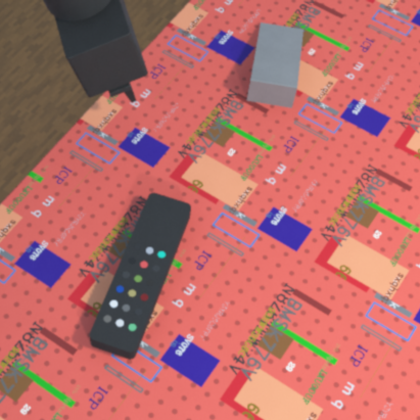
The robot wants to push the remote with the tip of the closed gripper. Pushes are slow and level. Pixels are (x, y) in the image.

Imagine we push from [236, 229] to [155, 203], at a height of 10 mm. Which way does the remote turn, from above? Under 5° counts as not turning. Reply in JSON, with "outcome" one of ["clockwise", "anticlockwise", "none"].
{"outcome": "anticlockwise"}
